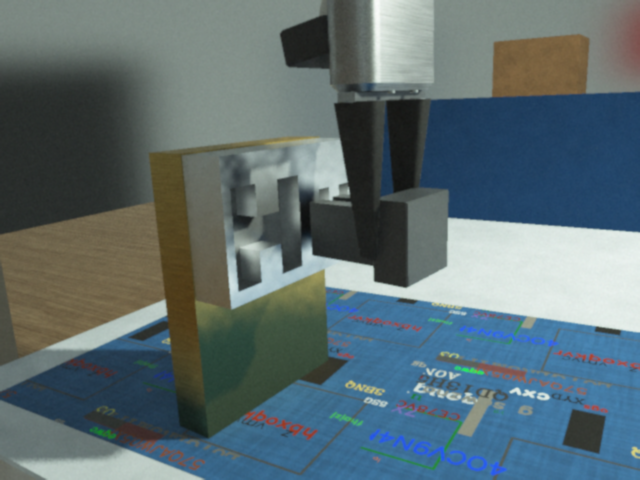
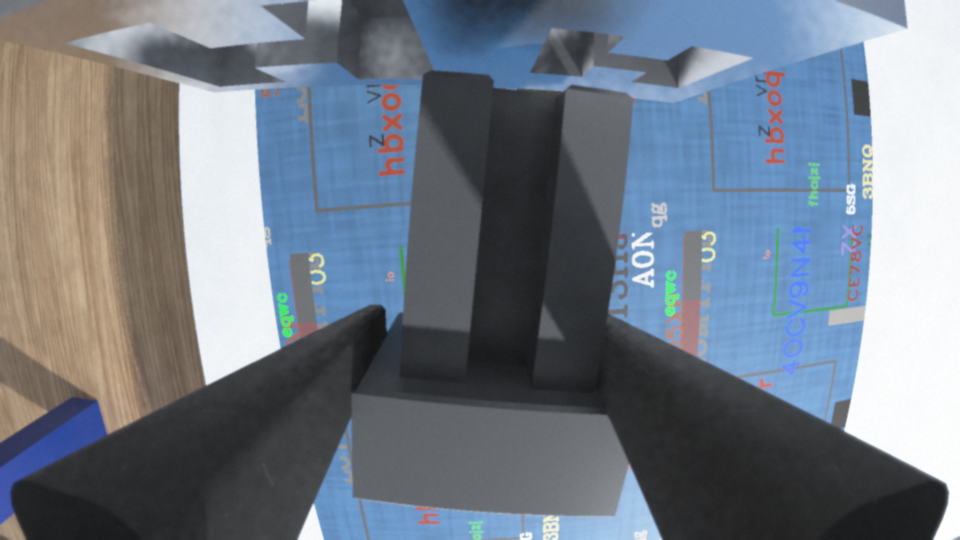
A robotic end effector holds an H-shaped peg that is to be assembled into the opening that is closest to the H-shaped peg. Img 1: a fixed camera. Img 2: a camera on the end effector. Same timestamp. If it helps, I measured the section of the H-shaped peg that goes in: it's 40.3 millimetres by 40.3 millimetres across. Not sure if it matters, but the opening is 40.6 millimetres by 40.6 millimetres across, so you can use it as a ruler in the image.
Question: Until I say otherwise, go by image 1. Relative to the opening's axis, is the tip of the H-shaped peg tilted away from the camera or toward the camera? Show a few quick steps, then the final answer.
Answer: If it were straight, the H-shaped peg would be seen about 55° from end-on
It's seen about 52° from end-on
Its back end leans 55 - 52 = 3° toward the camera, so its tip points away from the camera
Answer: Away
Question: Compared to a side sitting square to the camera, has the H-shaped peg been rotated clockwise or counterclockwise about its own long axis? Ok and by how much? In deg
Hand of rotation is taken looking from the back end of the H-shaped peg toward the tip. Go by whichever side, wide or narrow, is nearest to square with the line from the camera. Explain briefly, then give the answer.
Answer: Across its tip, its midline runs from [325, 199] to [327, 247]
Square to the camera, that would run from [330, 199] to [323, 248]
So it's rolled about 16° counterclockwise
Answer: Counterclockwise, 16°
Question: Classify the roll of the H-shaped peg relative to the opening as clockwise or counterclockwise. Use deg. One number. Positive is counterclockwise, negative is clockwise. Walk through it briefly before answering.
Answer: Across its tip, its midline runs from [325, 199] to [327, 247]
Matched to the opening, that would run from [325, 199] to [327, 247]
So it's rolled about 0°
Answer: 0
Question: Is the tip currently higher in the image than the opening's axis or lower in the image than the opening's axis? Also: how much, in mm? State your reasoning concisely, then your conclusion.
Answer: Tip at [326, 223], opening at [334, 210]
Gap along the axis ≈ 8.5 mm
Pushed straight in, it lands at [317, 222]
Its miss has a component of 13.8 px down in the image
Scale that way ≈ 1.27 px/mm
Offset = 13.8 / 1.27 = 10.9 mm
Answer: Lower, 10.9 mm
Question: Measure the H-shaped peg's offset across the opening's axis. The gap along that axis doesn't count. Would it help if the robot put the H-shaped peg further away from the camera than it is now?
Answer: Yes
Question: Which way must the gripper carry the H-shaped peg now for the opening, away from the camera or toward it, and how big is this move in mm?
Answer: Away from the camera, 21.2 mm.
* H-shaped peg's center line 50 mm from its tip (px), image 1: [381, 231]
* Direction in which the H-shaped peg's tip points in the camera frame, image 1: [-0.78, -0.12, 0.62]
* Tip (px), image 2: [522, 94]
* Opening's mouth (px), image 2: [628, 63]
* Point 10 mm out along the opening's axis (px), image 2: [627, 106]
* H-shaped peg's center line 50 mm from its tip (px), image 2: [500, 309]
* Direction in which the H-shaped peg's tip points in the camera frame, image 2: [0.10, -0.98, -0.18]
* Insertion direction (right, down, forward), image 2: [0.04, -0.98, -0.18]
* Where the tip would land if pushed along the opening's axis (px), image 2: [523, 59]
